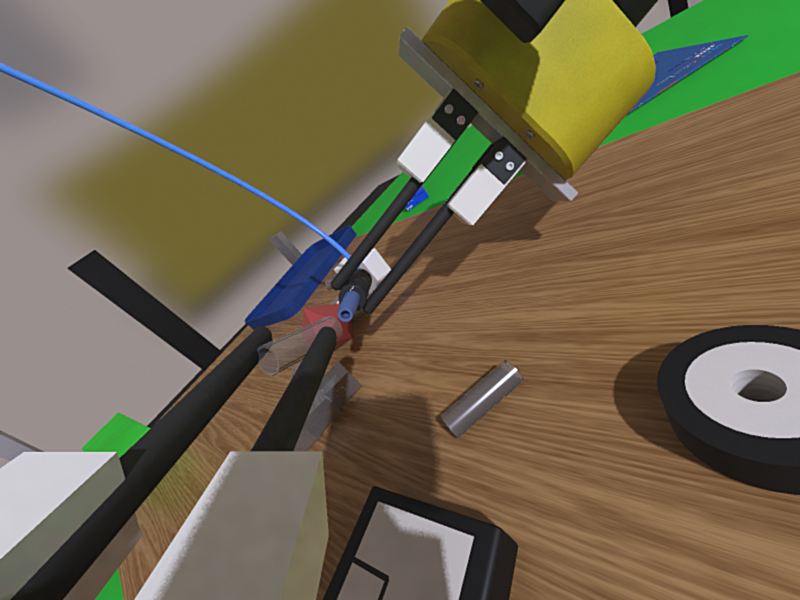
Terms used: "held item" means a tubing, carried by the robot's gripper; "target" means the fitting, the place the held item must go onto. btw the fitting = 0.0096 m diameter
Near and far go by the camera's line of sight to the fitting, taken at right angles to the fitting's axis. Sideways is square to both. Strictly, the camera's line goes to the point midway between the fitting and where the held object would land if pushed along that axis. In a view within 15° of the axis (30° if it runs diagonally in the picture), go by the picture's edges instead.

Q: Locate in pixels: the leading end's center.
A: (332, 328)
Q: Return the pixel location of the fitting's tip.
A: (345, 314)
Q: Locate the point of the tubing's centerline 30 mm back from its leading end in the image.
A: (285, 351)
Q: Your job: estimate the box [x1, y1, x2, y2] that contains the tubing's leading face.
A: [322, 316, 343, 340]
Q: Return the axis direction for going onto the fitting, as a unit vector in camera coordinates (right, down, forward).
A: [-0.01, -0.30, 0.95]
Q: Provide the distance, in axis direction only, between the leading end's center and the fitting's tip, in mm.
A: 14 mm
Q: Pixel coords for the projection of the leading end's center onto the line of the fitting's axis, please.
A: (341, 324)
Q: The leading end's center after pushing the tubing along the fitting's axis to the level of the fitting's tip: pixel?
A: (337, 318)
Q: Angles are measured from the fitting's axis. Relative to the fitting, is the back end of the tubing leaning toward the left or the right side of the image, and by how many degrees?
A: Toward the left side, 25 degrees
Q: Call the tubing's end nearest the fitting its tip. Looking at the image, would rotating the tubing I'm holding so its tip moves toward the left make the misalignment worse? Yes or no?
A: No
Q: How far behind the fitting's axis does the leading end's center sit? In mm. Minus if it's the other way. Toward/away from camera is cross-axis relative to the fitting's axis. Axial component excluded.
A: 3
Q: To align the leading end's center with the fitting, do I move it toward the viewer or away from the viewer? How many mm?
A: toward, 3 mm
